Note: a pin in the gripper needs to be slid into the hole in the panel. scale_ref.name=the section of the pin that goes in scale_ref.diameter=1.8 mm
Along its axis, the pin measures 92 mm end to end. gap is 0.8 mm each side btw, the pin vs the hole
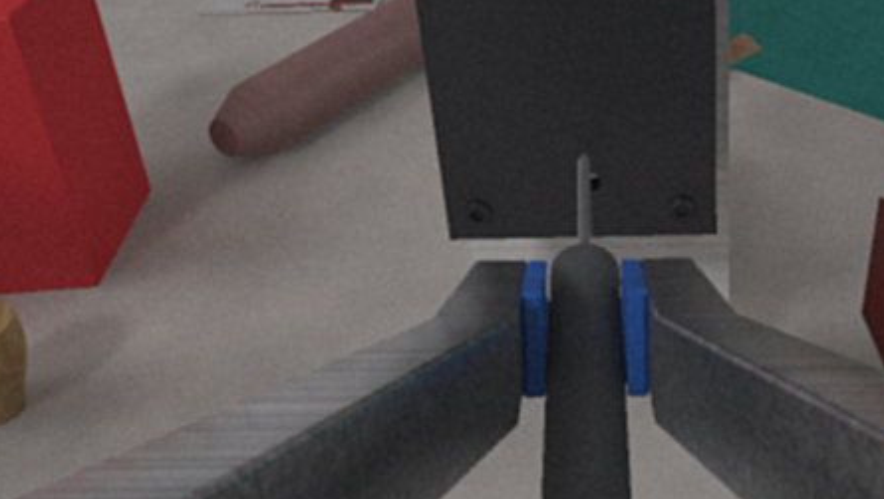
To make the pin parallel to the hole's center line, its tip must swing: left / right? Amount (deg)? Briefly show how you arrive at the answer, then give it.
Tip at (584, 153)
50 mm back along its center line: (585, 336)
If it were straight, that would be at (556, 337)
The difference has a component of 28.8 px right
At about 8.19 px/mm, that's 28.8 / 8.19 = 3.5 mm
Its tail end leans asin(3.5 / 50) = 4° that way, so its tip points left
Answer: 4 deg right
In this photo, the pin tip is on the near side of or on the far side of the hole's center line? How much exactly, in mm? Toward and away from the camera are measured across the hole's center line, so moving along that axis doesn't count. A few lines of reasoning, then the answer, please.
Tip at (584, 153), hole at (589, 183)
Gap along the axis ≈ 1.1 mm
Pushed straight in, it lands at (584, 150)
Its miss has a component of 31.8 px to the near side
Scale that way ≈ 5.63 px/mm
Offset = 31.8 / 5.63 = 5.6 mm
Answer: 5.6 mm to the near side
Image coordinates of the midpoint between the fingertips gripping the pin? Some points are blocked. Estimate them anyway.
(584, 306)
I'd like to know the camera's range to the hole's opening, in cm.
19.4 cm
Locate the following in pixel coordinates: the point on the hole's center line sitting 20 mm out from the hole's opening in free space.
(580, 247)
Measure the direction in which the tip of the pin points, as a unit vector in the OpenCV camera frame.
[-0.01, -0.55, 0.84]
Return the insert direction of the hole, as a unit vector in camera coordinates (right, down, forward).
[0.06, -0.55, 0.83]
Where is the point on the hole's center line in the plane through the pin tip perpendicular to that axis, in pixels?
(589, 186)
